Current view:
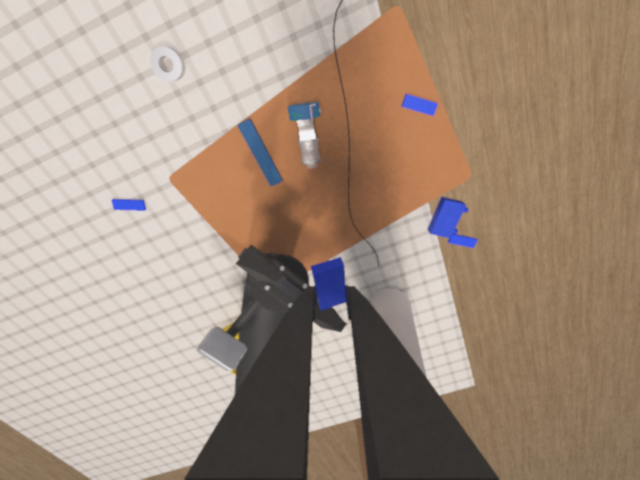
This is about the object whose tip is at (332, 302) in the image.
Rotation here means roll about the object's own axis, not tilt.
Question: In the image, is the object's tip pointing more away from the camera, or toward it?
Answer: Away

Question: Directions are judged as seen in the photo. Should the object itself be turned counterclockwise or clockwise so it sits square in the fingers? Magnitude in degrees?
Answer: Clockwise, 16.8°

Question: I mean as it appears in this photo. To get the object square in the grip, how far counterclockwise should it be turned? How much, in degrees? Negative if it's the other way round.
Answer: -16.8

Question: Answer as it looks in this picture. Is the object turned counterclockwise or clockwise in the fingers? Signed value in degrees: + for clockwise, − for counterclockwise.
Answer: -16.8
